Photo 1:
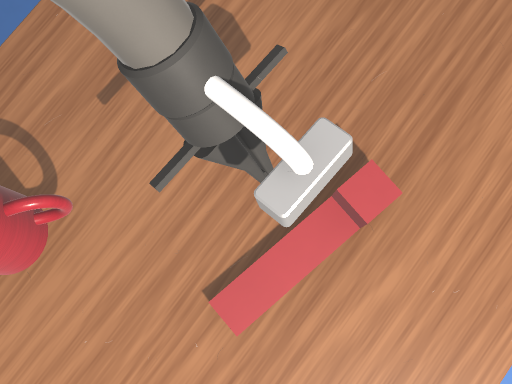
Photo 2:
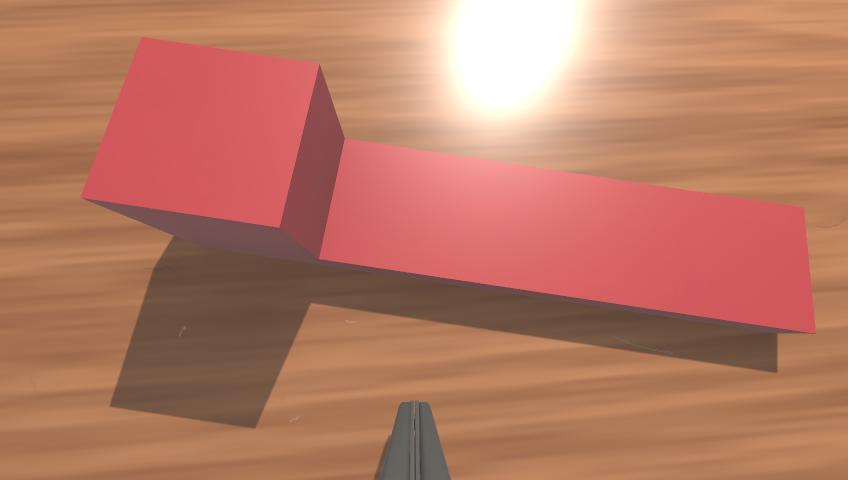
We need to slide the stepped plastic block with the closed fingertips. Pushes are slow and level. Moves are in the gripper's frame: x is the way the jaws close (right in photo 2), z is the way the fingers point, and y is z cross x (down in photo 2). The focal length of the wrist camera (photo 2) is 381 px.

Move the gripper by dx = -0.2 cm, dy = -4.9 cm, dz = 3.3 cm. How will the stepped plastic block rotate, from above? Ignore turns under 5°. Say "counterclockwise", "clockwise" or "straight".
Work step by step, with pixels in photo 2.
The push goes from (414, 409) to (409, 185).
In photo 2, it goes mostly up.
The center of mass is at (412, 205). Projected to the push's height, it's at (412, 211).
The push's line passes through the center of mass.
Pushing up, through the center of mass, slides it with almost no turn.
Answer: straight

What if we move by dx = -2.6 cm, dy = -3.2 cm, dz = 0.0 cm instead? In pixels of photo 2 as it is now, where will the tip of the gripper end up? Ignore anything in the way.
(296, 297)

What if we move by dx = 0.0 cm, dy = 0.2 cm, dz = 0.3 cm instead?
(414, 406)
